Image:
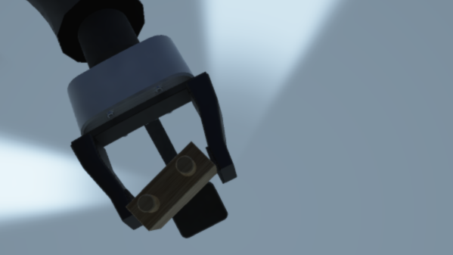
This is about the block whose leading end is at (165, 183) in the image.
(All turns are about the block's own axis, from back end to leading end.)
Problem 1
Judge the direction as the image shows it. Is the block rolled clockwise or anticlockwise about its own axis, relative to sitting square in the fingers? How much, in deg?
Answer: 17° anticlockwise
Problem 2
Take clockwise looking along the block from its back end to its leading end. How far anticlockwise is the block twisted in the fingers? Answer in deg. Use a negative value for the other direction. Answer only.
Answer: -17
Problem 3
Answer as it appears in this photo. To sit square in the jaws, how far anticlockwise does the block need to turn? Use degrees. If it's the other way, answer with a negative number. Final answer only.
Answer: -17
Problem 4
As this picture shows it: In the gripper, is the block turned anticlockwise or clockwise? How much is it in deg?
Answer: 17° anticlockwise
